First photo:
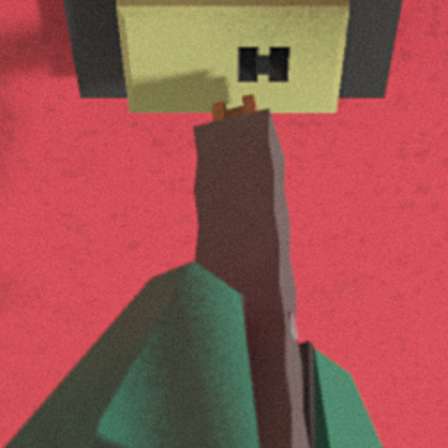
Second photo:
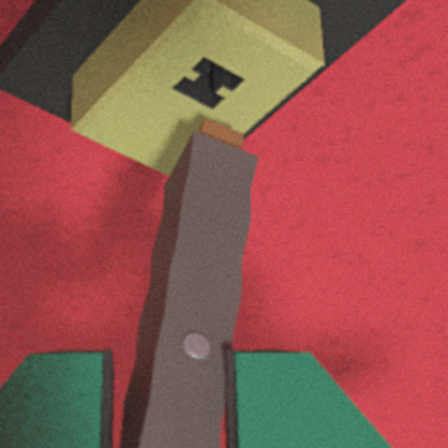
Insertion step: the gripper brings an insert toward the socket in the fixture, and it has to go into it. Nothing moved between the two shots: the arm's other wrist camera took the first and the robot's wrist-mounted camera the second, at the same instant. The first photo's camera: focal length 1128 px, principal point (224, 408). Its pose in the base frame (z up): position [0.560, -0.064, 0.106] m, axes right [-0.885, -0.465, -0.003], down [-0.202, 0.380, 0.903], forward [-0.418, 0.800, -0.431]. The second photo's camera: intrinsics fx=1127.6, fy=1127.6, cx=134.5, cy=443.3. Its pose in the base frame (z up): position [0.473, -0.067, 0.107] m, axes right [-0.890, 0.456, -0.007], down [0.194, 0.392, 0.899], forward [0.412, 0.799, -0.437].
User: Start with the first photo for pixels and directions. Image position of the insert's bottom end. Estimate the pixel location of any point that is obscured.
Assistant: (238, 114)
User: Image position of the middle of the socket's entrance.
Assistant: (263, 64)
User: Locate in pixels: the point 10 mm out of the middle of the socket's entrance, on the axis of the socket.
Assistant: (264, 134)
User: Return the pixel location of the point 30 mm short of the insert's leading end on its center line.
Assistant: (248, 309)
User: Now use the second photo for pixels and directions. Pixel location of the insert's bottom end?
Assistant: (215, 140)
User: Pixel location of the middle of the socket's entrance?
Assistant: (208, 83)
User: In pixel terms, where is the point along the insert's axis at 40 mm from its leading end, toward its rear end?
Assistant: (170, 425)
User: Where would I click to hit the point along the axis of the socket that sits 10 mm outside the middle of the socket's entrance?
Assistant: (210, 153)
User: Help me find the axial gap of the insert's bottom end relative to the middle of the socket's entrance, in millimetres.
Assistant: 4.4 mm
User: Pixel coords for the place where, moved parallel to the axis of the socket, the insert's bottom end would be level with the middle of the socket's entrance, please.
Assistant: (214, 110)
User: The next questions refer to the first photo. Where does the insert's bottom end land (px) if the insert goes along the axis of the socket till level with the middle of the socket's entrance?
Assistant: (238, 84)
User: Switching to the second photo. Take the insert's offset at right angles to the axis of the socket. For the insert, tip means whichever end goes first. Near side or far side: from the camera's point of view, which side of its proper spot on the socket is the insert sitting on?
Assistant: Far side
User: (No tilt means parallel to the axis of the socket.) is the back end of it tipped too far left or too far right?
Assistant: left
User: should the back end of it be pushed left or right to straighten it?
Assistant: right
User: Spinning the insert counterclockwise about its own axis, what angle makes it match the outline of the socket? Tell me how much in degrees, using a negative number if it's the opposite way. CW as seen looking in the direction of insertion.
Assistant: -15
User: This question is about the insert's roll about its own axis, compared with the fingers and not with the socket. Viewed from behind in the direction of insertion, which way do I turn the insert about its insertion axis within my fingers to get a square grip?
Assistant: Anticlockwise
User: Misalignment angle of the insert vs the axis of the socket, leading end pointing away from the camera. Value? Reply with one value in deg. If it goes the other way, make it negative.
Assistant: +8
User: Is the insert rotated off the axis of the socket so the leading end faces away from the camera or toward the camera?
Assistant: away
